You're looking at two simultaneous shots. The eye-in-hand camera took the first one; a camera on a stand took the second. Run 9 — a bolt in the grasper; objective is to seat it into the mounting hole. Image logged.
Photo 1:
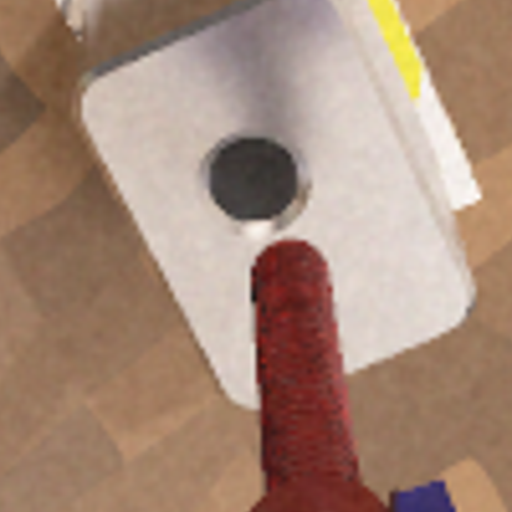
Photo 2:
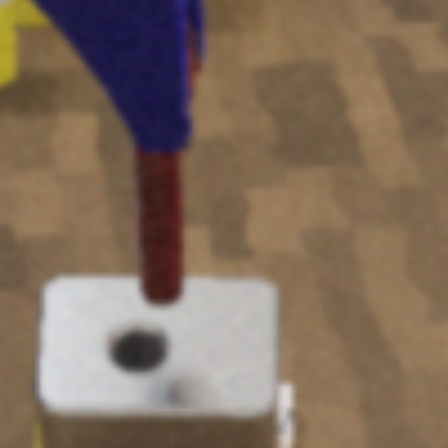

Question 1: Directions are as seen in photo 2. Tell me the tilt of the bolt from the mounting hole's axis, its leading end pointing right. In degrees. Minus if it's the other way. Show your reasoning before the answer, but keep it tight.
Leading end at [162, 291]
20 mm back along its center line: [158, 193]
If it were straight, that would be at [158, 193]
The difference has a component of 0.0 px left
At about 8.13 px/mm, that's 0.0 / 8.13 = 0.0 mm
Its back end leans asin(0.0 / 20) = 0° that way
Final answer: 0
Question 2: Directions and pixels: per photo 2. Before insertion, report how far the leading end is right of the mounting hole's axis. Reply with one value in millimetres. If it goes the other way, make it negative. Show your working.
Leading end at [162, 291], mounting hole at [138, 347]
Gap along the axis ≈ 11.1 mm
Pushed straight in, it lands at [163, 341]
Its miss has a component of 26.1 px right
Scale that way ≈ 7.55 px/mm
Offset = 26.1 / 7.55 = 3.5 mm
Final answer: 3.5
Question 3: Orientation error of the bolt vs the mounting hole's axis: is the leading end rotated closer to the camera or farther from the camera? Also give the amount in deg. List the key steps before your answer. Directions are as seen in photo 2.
If it were straight, the bolt would be seen about 37° from end-on
It's seen about 37° from end-on
Its back end leans 37 - 37 = 0°
Final answer: 0 deg
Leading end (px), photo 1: [289, 273]
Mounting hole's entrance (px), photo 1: [253, 184]
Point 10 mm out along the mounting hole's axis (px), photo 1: [257, 234]
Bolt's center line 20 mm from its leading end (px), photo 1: [302, 396]
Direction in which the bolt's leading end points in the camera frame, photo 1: [-0.04, -0.45, 0.89]
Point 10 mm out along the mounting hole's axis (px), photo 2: [135, 301]
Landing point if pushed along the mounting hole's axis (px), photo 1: [283, 216]
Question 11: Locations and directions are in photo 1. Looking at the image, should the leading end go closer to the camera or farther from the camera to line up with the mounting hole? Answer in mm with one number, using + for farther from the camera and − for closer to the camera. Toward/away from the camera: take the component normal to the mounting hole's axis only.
-2.9
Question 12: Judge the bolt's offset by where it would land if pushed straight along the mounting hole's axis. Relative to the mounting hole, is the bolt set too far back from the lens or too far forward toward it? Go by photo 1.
Too far back from the lens, 2.9 mm.
